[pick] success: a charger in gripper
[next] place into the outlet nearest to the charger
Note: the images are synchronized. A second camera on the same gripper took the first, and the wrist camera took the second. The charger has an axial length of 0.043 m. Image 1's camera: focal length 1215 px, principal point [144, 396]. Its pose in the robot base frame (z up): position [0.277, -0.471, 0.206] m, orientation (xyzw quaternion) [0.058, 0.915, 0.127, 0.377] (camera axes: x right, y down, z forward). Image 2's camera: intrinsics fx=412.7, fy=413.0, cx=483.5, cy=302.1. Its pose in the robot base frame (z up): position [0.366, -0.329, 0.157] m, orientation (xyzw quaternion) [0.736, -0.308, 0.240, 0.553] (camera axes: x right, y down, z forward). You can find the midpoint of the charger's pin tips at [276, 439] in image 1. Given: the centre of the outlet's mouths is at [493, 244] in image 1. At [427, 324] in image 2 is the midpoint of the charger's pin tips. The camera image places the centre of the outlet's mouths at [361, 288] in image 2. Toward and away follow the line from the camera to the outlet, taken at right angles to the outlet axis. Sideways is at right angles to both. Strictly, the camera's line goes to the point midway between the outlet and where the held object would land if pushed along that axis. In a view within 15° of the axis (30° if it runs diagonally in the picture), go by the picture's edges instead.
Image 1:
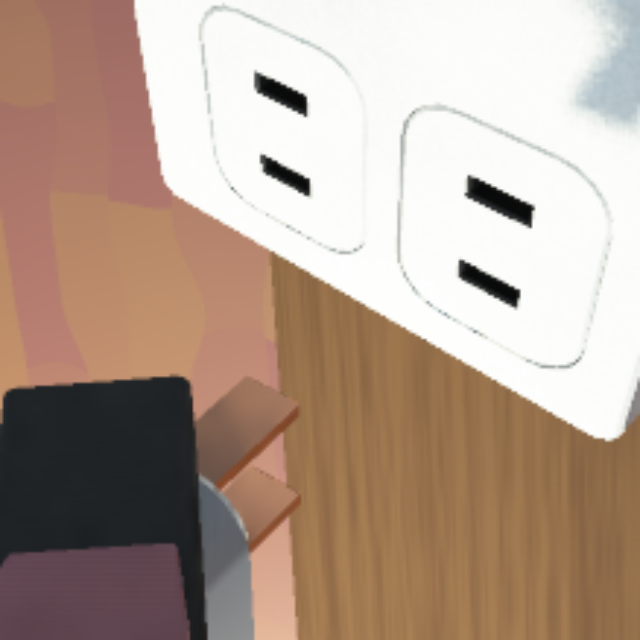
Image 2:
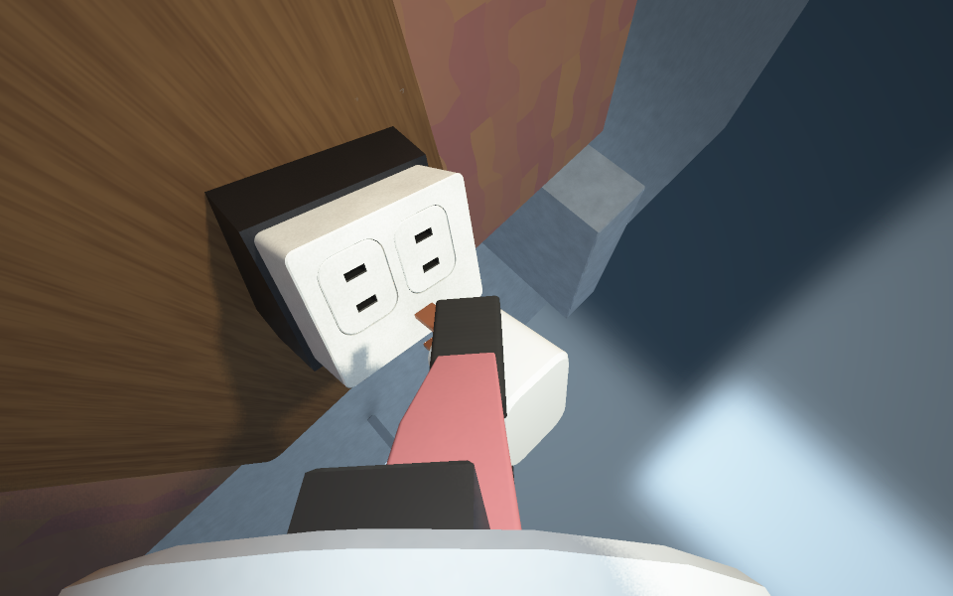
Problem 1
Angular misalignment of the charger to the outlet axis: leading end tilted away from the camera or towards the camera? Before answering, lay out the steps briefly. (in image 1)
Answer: If it were straight, the charger would be seen about 66° from end-on
It's seen about 58° from end-on
Its tail end leans 66 - 58 = 8° towards the camera, so its leading end points away from the camera
So: Away

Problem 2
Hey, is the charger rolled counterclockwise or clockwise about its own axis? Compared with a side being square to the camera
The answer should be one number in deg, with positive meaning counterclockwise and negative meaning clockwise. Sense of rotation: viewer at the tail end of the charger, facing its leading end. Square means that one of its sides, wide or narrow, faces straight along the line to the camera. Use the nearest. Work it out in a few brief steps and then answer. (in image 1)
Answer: Across its leading end, its midline runs from [251, 425] to [302, 453]
Square to the camera, that would run from [254, 416] to [299, 463]
So it's rolled about 30° counterclockwise
So: 30

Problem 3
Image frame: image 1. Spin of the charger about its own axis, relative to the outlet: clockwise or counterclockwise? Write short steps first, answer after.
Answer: Across its leading end, its midline runs from [251, 425] to [302, 453]
Matched to the outlet, that would run from [251, 423] to [302, 455]
So it's rolled about 4° counterclockwise
So: Counterclockwise

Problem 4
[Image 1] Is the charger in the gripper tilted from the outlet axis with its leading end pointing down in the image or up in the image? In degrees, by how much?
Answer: Down, 1°
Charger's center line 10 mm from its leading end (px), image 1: [210, 501]
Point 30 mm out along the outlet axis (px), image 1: [313, 421]
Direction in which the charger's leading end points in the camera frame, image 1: [0.67, -0.56, 0.48]
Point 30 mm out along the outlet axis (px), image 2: [415, 320]
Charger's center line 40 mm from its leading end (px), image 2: [530, 407]
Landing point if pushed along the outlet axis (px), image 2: [364, 287]
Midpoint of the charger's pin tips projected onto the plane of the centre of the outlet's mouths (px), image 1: [484, 236]

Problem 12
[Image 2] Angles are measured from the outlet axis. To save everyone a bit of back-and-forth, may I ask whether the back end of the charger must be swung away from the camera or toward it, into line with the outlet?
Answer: Toward

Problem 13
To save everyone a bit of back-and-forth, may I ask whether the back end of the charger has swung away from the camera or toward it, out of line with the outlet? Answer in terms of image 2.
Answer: Away
